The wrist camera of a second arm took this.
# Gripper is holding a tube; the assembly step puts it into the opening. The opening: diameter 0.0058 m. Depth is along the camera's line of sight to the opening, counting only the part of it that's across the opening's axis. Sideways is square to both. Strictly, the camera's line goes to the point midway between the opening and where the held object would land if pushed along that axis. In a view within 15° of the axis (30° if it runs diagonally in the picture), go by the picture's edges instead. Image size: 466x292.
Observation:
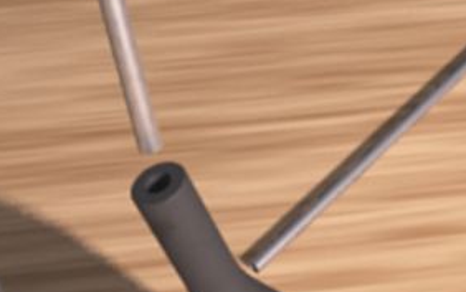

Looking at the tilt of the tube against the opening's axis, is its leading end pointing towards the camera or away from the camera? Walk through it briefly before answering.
If it were straight, the tube would be seen about 50° from end-on
It's seen about 59° from end-on
Its back end leans 59 - 50 = 9° away from the camera, so its leading end points towards the camera
Answer: towards

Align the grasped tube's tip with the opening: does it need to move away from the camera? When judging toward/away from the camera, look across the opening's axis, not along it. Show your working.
Leading end at (150,147), opening at (157,182)
Gap along the axis ≈ 0.8 mm
Pushed straight in, it lands at (151,149)
Its miss has a component of 31.7 px away from the camera
Scale that way ≈ 3.14 px/mm
Offset = 31.7 / 3.14 = 10.1 mm
Answer: no

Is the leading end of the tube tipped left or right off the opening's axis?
left
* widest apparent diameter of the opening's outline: 29 px
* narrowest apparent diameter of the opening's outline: 18 px
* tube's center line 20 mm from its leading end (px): (129,66)
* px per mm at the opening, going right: 5.0
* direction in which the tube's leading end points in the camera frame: [0.10, 0.88, 0.47]
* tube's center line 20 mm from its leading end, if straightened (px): (112,81)
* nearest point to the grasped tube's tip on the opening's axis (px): (156,180)
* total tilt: 15°
